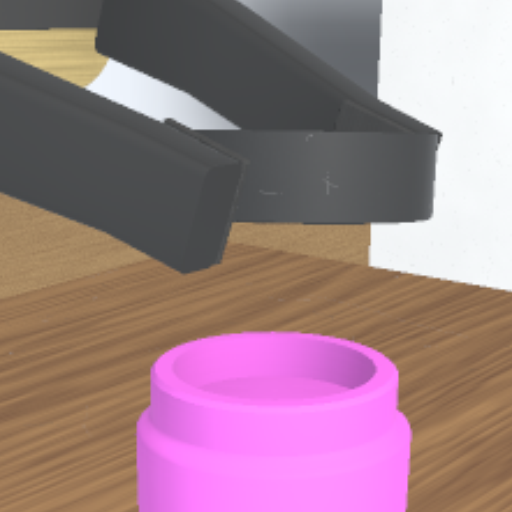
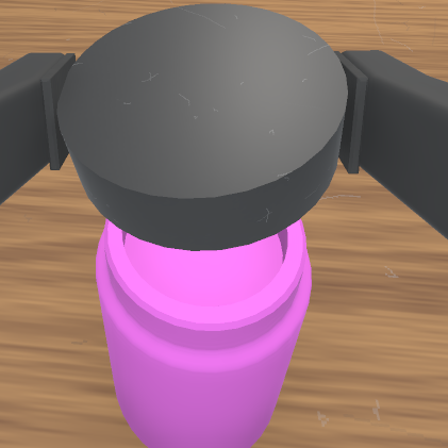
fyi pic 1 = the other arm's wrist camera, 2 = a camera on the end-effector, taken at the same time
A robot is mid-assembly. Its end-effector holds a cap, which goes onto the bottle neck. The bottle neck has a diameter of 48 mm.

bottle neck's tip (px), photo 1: [273, 365]
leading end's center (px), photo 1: [286, 214]
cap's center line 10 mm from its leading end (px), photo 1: [288, 157]
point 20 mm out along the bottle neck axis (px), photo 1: [275, 263]
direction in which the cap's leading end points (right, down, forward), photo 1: [-0.02, 0.96, 0.29]
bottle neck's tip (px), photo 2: [204, 224]
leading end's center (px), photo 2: [203, 131]
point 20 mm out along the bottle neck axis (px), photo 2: [207, 166]
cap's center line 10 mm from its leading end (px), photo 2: [198, 95]
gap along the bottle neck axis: 29 mm
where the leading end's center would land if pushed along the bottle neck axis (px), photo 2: [198, 219]
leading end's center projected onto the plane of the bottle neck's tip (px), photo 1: [283, 365]
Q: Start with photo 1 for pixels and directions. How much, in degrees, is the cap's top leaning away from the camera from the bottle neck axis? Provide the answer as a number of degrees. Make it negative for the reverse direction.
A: 8
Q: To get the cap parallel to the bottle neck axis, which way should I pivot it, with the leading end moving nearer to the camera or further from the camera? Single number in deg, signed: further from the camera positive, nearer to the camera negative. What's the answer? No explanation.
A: 8
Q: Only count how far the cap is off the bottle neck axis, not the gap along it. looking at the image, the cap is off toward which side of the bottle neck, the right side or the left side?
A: the right side
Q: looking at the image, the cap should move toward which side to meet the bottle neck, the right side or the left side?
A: the left side
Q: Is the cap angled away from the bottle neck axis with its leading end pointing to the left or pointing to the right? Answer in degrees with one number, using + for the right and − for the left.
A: -1
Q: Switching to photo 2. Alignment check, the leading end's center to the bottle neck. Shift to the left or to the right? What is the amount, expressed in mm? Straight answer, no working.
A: right, 1 mm
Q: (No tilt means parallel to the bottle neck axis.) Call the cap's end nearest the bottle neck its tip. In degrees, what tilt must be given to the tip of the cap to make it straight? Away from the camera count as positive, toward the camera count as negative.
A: -4°
